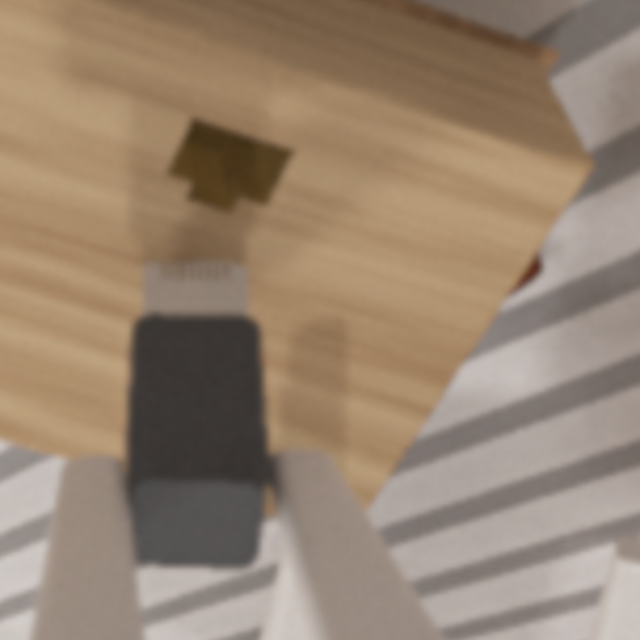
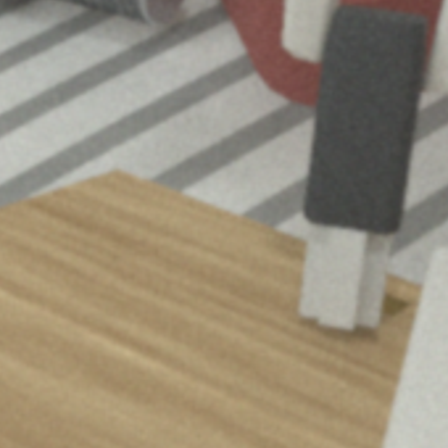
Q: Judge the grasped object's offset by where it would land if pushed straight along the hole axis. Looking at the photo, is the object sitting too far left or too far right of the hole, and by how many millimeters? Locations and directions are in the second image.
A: Too far left, 4 mm

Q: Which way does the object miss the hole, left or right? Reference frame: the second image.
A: left

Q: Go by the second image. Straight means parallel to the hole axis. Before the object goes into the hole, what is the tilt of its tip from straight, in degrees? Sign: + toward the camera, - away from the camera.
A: +3°

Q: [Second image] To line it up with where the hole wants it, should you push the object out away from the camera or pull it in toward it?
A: Push out

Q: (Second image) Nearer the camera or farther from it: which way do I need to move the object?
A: Farther from it.

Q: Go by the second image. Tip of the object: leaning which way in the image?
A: Right

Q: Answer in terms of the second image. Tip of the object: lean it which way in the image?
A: Left

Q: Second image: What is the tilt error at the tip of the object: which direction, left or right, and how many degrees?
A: Right, 4°

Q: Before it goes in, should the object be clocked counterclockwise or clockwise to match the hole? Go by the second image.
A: clockwise

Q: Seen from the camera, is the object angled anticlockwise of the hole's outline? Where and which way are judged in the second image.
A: Yes

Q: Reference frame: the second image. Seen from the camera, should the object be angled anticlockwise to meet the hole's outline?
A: No
